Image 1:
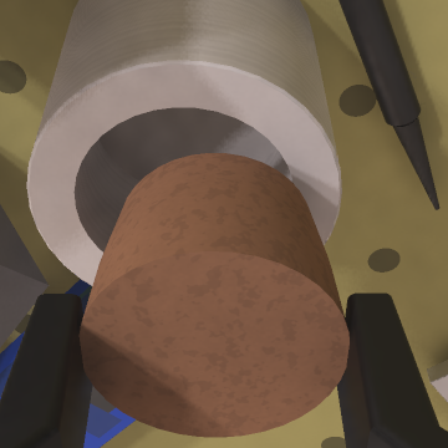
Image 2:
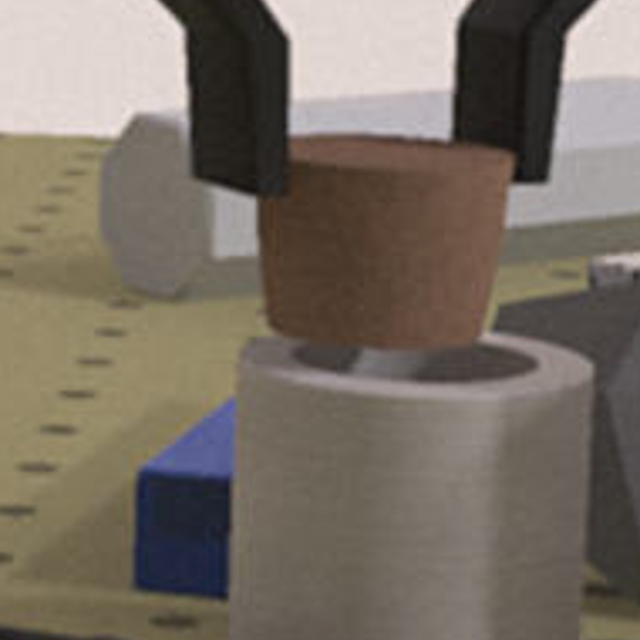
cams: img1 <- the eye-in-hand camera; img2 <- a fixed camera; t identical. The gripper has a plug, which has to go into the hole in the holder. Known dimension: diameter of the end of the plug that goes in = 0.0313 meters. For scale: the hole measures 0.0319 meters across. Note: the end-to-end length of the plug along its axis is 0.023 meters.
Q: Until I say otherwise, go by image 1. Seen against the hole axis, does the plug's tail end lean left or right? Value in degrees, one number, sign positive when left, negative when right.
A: 1
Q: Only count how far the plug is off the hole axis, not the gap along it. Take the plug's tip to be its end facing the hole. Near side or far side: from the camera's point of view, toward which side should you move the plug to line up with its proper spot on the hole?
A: Near side
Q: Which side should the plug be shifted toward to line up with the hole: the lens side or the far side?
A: the lens side
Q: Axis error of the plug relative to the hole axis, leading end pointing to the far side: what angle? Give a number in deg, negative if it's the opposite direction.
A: 0
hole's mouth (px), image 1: x=184, y=201
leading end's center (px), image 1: x=215, y=232
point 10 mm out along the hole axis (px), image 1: x=182, y=246
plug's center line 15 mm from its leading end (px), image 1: x=214, y=306
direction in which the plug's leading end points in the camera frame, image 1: [0.01, -0.62, 0.78]
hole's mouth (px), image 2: x=414, y=358
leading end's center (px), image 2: x=374, y=329
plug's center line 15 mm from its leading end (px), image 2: x=380, y=214
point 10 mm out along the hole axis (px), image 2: x=417, y=282
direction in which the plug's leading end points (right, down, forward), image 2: [-0.03, 0.99, 0.15]
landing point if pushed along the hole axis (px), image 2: x=373, y=356
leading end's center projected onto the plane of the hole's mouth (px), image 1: x=215, y=217
